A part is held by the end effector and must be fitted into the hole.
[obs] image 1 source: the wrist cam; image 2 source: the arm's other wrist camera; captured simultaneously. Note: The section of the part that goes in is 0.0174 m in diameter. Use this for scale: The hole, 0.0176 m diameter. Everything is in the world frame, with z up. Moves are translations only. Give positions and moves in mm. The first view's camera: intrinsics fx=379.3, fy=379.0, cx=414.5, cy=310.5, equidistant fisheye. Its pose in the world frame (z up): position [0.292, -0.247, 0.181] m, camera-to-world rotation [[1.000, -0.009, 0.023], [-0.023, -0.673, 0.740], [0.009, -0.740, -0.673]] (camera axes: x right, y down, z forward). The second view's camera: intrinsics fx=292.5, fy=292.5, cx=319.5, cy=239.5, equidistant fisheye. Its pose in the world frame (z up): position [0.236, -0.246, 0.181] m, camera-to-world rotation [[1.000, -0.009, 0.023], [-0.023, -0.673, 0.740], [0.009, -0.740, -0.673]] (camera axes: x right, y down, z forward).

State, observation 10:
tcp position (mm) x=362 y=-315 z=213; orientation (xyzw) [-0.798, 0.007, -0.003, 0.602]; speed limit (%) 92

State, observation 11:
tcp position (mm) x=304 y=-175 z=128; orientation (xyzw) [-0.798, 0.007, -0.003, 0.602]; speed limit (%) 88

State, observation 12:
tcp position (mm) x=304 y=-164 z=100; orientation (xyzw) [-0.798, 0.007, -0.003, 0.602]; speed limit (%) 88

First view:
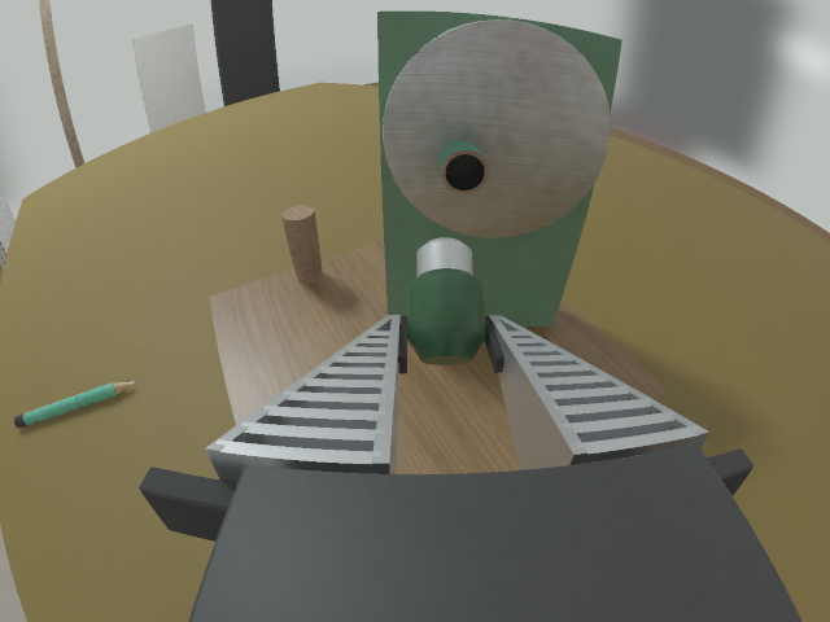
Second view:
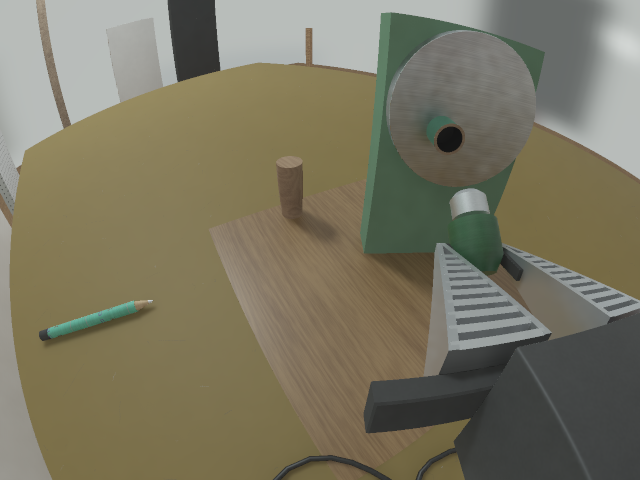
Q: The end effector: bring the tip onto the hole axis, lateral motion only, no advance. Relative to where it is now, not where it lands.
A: x=14 y=0 z=4

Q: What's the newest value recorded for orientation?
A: [-0.798, 0.007, -0.003, 0.602]
